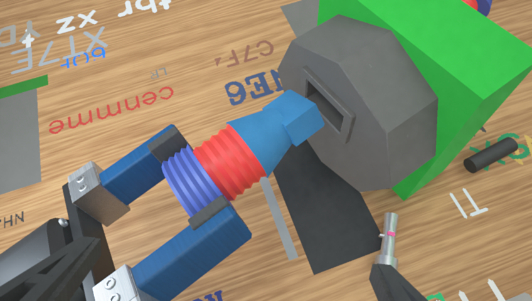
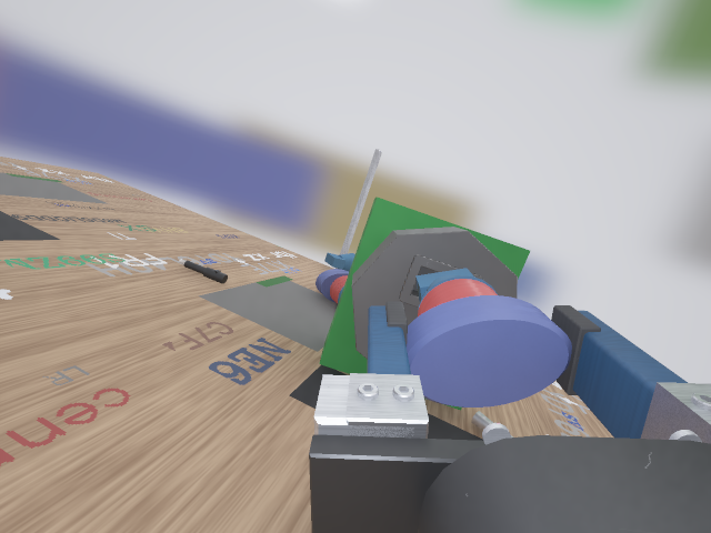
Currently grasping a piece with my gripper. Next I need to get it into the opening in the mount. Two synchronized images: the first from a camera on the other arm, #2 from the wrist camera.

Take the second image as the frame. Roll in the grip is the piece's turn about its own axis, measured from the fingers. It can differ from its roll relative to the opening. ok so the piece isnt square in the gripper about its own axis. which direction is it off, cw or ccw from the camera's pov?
ccw
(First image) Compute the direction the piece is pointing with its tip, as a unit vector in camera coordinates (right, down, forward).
[0.80, -0.59, 0.13]
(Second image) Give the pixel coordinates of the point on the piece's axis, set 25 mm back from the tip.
[451, 300]
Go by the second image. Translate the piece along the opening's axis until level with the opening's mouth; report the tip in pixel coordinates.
[438, 280]
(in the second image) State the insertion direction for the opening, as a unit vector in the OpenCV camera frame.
[0.02, -0.18, 0.98]
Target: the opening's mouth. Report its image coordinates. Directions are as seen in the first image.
[323, 106]
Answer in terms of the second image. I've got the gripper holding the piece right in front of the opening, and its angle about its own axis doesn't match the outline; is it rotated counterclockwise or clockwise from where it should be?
It's rotated 29° counterclockwise from where it should be.
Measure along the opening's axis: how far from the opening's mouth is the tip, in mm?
9 mm
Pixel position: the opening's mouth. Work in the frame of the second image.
[441, 289]
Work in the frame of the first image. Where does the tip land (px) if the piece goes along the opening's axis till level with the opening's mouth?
[319, 98]
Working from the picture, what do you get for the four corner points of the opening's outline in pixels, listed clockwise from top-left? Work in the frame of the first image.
[306, 80], [342, 116], [338, 133], [305, 98]
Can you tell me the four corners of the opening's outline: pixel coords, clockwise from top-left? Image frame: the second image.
[422, 267], [471, 284], [460, 311], [411, 294]
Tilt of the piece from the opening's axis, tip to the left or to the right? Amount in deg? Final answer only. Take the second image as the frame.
1° right
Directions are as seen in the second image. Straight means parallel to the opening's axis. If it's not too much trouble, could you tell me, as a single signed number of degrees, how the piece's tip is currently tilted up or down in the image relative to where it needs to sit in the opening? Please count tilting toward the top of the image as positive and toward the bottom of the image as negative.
+7°
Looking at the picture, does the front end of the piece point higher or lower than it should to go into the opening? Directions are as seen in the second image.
higher
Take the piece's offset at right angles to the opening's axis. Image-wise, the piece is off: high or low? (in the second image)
High
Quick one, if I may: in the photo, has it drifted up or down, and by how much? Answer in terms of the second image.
Up, 6 mm
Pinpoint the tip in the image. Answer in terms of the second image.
[442, 283]
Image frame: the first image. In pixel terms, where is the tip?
[307, 106]
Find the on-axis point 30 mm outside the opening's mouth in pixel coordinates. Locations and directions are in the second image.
[454, 303]
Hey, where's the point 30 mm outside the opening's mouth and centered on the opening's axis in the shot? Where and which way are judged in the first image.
[280, 134]
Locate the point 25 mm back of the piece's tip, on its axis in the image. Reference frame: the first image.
[271, 132]
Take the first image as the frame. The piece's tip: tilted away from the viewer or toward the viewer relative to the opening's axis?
toward
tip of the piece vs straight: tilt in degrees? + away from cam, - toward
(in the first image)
-6°
